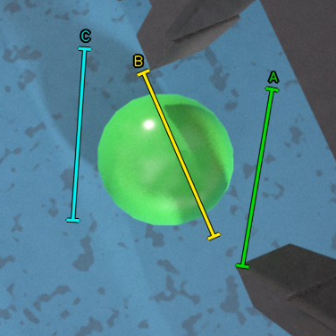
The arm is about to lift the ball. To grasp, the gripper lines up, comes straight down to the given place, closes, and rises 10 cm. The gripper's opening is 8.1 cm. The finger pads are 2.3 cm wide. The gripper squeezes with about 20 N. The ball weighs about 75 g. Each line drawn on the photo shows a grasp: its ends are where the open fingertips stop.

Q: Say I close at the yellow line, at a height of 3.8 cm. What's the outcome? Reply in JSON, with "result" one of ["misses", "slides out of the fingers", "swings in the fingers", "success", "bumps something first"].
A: {"result": "success"}
